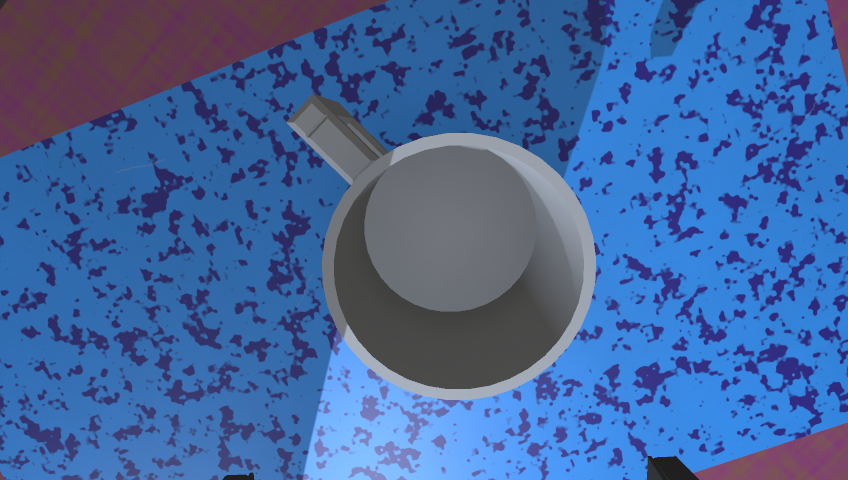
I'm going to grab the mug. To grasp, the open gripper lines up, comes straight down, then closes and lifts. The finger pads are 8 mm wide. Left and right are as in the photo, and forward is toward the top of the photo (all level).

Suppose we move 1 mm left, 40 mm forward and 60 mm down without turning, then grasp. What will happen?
It's held firmly, and lifts cleanly.

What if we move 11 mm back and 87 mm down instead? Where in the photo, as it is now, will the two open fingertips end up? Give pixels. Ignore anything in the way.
[321, 384] and [565, 373]
